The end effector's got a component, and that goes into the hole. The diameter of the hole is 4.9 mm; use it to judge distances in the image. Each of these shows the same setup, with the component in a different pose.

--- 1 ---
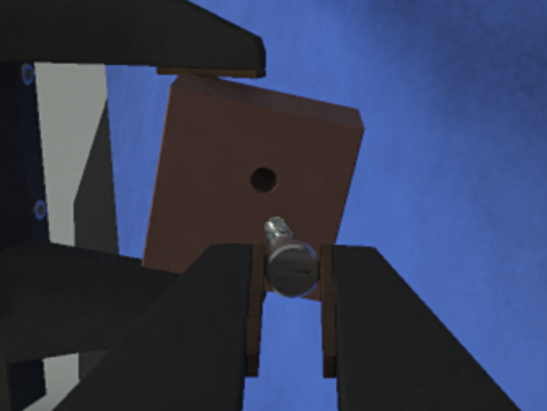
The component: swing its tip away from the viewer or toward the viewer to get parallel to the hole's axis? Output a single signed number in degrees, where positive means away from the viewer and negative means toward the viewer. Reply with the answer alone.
-8
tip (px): [276, 228]

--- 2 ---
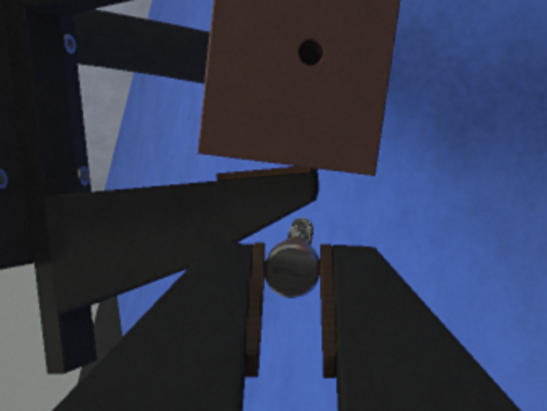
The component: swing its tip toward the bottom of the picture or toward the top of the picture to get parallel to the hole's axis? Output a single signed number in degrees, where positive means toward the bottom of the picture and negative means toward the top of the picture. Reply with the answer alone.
4
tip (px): [302, 228]

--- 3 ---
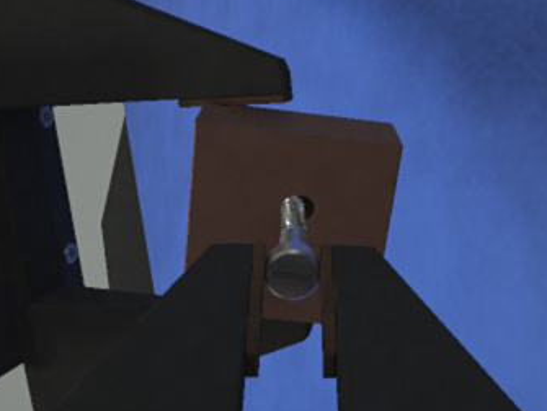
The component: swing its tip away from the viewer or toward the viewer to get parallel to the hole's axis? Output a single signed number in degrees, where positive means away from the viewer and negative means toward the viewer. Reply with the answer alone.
2
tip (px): [293, 207]

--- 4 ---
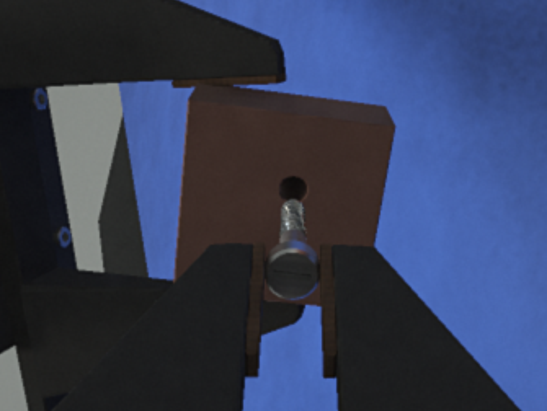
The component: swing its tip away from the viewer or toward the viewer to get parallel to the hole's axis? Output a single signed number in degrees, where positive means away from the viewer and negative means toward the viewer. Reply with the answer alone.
0
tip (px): [293, 210]

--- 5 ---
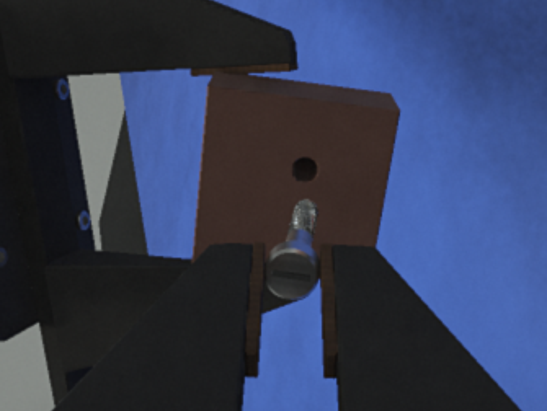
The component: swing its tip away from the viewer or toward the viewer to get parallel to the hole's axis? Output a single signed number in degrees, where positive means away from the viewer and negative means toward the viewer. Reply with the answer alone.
0
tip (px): [306, 210]

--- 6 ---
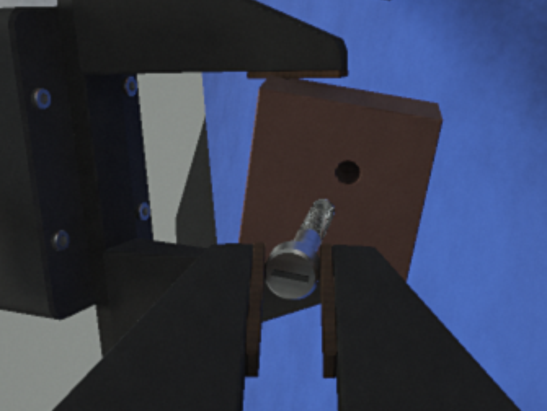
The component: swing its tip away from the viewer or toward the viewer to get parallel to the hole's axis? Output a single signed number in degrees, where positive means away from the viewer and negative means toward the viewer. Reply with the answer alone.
2
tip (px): [323, 209]

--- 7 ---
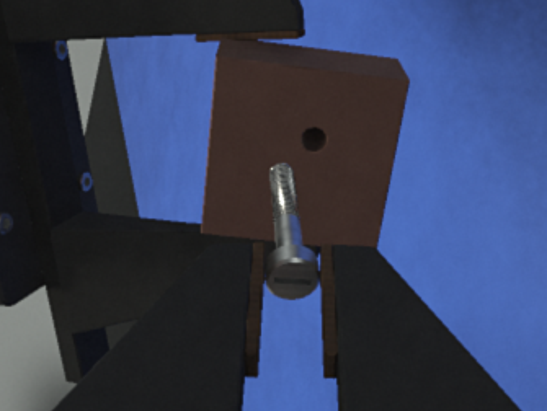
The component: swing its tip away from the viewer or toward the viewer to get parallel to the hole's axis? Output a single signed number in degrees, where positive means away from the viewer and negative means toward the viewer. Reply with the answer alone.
12
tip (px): [281, 173]

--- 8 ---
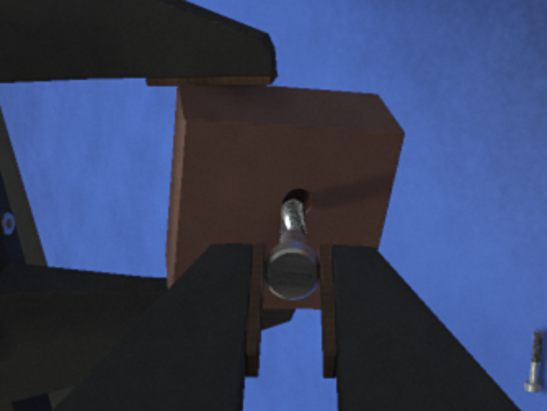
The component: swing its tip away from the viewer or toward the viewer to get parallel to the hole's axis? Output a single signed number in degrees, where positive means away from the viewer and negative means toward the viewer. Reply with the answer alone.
-13
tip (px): [293, 210]
